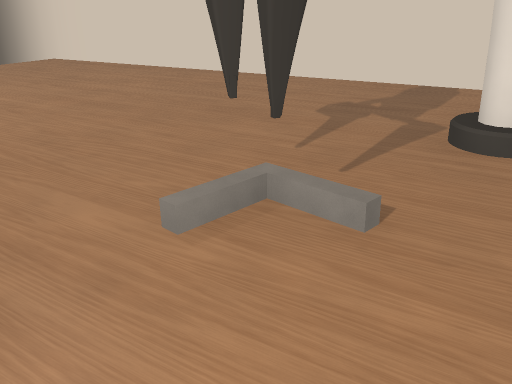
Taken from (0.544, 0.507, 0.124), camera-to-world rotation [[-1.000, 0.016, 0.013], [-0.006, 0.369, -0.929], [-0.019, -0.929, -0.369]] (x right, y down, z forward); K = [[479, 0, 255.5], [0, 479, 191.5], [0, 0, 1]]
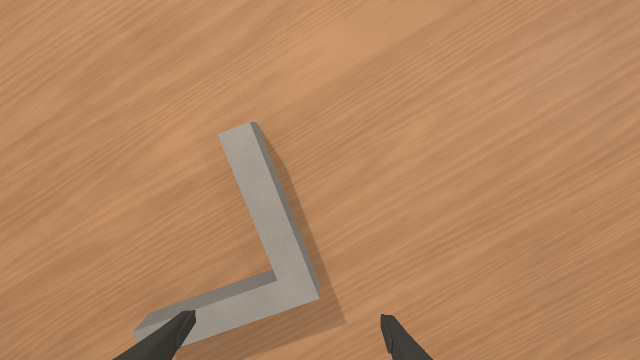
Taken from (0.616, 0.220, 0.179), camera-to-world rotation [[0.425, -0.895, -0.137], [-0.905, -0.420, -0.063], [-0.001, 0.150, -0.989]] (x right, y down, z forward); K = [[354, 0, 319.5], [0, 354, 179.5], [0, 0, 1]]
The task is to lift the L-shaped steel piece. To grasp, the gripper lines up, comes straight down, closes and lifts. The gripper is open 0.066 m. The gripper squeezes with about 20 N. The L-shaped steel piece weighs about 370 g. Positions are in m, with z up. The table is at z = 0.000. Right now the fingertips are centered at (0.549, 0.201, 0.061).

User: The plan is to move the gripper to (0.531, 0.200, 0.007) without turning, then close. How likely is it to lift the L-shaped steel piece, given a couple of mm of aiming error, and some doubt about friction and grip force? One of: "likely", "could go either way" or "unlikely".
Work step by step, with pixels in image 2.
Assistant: Open fingertips: (221, 291) and (349, 293)
Their height above the table: 0.007 m
Way in: a finger hits the L-shaped steel piece at (214, 306).
Answer: unlikely

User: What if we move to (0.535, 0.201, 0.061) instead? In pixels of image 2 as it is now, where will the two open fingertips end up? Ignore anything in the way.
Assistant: (181, 348) and (363, 352)

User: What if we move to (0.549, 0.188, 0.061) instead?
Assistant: (229, 330) and (412, 334)

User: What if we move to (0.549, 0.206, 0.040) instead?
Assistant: (203, 284) and (362, 288)

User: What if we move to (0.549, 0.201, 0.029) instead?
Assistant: (221, 277) and (368, 280)

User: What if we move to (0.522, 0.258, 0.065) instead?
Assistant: (10, 322) and (200, 327)

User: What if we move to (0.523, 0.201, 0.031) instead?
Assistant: (197, 329) and (343, 332)
